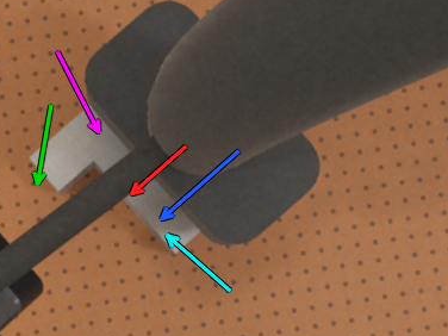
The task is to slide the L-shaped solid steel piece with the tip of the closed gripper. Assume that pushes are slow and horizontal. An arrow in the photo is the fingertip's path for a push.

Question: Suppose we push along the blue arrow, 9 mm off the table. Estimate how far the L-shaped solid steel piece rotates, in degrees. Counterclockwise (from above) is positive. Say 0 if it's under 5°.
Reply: -26
